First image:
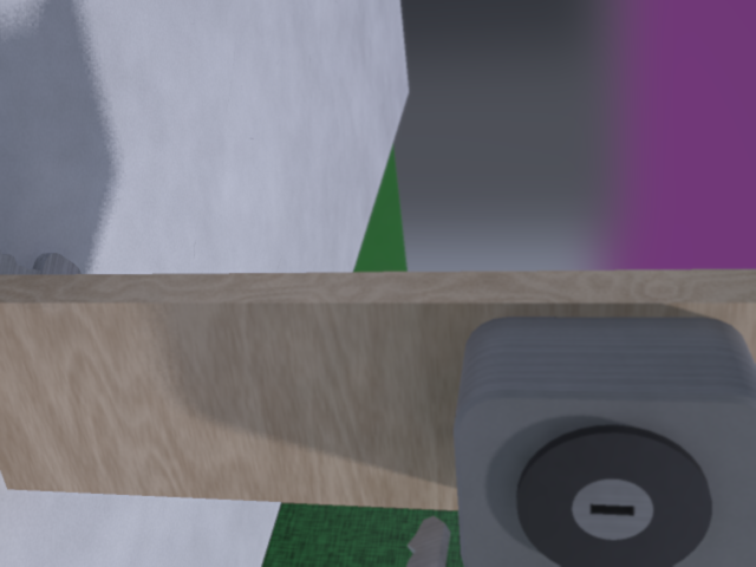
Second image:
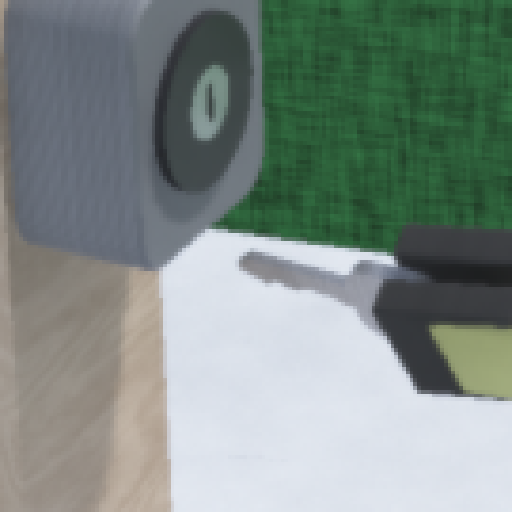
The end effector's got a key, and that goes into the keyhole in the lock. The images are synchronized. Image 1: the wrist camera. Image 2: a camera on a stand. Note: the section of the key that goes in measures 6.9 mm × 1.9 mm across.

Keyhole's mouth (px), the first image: (612,509)
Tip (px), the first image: (431,522)
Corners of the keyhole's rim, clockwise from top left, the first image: (590,503), (635,505), (634,515), (589,513)
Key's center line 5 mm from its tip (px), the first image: (427,542)
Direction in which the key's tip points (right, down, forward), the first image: [0.18, -0.41, 0.90]
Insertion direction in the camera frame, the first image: [0.17, -0.45, 0.88]
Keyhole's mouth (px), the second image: (210,102)
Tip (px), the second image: (241,262)
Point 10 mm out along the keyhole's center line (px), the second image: (261,113)
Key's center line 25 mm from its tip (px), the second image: (367,297)
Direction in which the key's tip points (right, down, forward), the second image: [-0.85, -0.16, 0.51]
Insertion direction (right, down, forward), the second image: [-0.87, -0.13, 0.47]
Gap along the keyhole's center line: 4.8 mm
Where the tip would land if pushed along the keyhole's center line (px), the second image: (216,257)
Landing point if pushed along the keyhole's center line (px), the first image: (434,502)

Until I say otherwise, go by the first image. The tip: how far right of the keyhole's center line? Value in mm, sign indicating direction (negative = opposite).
-29.4

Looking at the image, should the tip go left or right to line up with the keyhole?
Right

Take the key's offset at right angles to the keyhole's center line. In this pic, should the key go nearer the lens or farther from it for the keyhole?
Nearer

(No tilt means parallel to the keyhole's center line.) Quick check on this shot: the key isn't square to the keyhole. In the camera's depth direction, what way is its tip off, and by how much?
Away from the camera, 2.9°

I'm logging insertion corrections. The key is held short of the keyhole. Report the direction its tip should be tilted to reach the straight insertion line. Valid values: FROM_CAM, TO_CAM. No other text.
TO_CAM

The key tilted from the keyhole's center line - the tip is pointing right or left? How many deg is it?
Right, 0.8°

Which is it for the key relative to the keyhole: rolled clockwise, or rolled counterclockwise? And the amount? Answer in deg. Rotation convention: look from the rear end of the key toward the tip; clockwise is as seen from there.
Counterclockwise, 27.7°

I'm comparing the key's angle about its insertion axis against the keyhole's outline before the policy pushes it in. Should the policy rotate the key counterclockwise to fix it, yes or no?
No.

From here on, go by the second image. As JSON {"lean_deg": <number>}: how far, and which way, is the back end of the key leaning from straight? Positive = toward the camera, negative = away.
{"lean_deg": 2.1}

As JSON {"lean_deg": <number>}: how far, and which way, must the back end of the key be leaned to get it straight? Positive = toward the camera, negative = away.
{"lean_deg": -2.1}

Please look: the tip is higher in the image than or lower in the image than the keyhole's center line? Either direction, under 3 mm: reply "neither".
Lower

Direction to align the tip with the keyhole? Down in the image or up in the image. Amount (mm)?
Up, 25.4 mm
